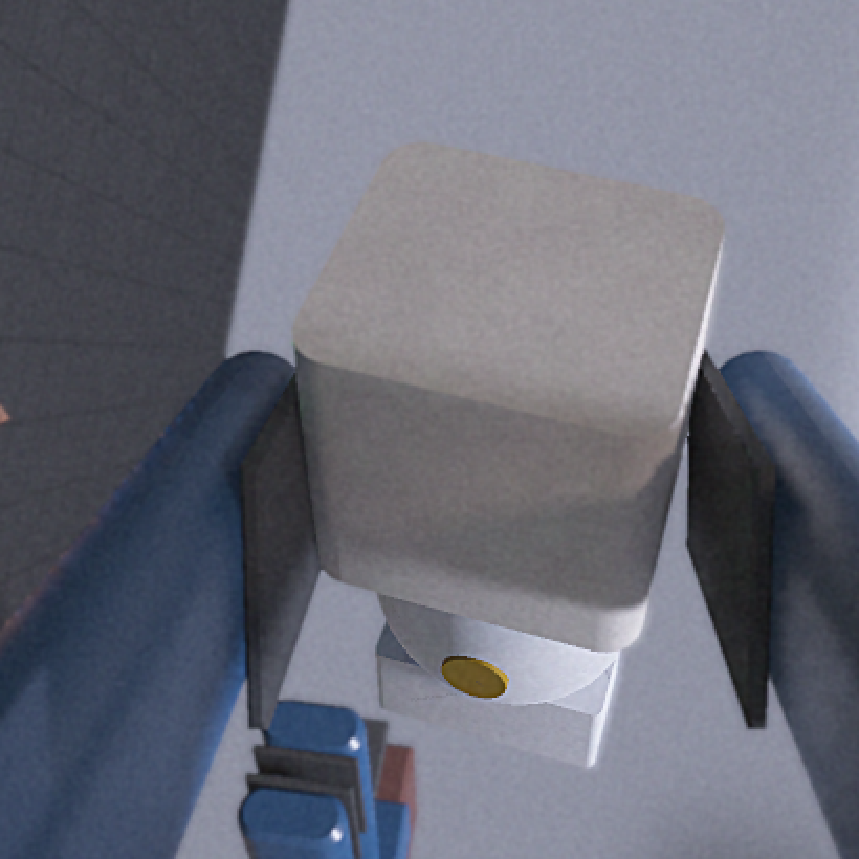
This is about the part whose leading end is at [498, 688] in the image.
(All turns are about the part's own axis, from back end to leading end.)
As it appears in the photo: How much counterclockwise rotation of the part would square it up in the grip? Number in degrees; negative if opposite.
15.9

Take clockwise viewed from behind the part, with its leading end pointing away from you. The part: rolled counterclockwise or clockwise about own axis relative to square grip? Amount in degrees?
Clockwise, 15.9°

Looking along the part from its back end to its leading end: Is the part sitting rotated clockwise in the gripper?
Yes

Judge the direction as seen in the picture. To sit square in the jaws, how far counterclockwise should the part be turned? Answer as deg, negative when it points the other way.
15.9
